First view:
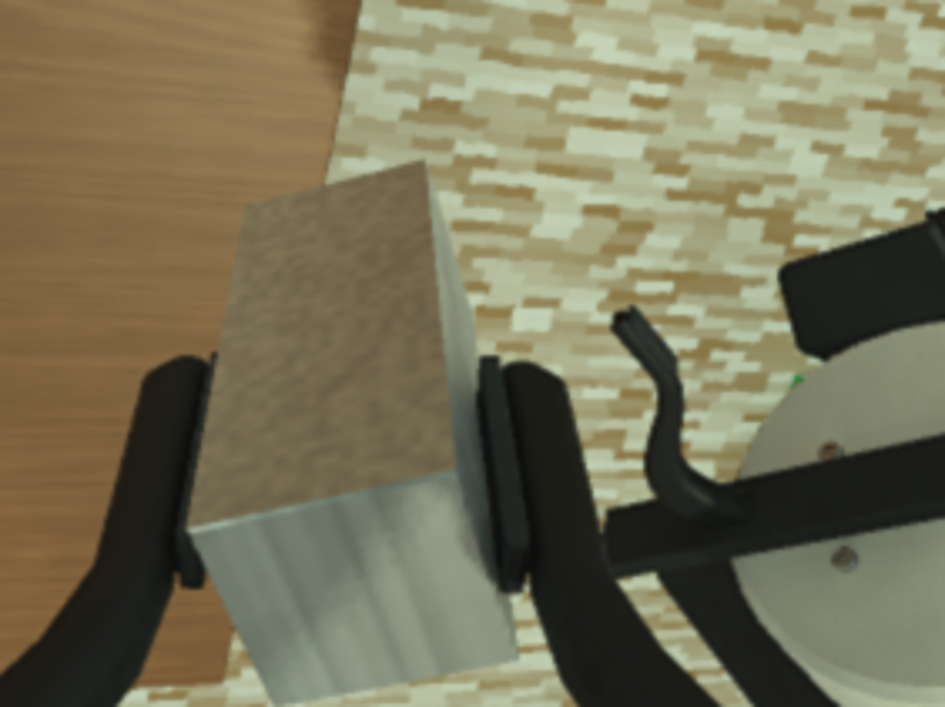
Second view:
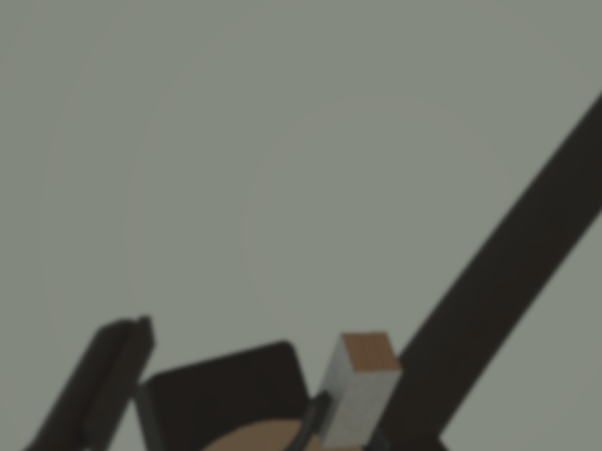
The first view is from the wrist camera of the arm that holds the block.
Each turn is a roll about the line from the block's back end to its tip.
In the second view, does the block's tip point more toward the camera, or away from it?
Toward

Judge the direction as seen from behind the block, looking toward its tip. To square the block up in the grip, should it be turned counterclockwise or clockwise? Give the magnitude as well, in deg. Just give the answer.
17 deg clockwise
